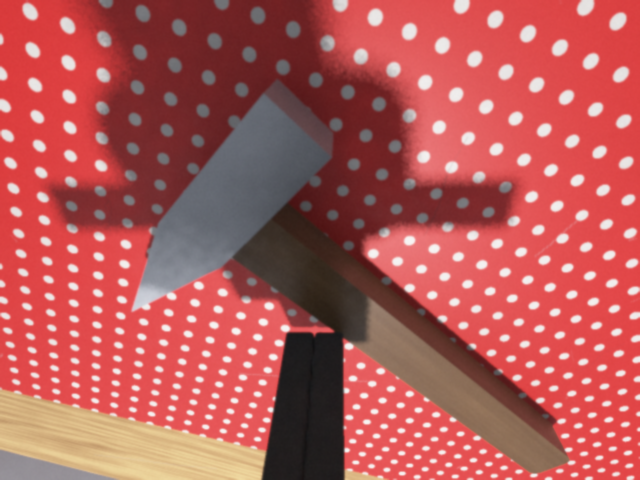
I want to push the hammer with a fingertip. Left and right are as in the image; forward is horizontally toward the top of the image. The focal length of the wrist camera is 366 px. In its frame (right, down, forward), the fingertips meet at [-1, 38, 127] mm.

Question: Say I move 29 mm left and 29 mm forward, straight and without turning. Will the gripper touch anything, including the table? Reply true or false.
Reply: true

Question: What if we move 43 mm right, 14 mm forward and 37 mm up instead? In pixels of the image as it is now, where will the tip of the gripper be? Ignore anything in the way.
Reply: [487, 439]

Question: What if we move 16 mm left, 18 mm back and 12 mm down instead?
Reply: [278, 357]
